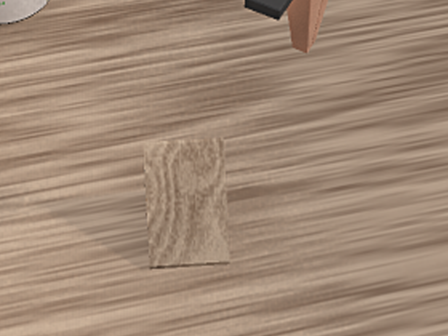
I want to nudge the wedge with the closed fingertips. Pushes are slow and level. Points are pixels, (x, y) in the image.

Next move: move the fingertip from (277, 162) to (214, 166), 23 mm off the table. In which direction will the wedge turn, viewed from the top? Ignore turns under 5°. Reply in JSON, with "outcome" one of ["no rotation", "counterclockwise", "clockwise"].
{"outcome": "counterclockwise"}
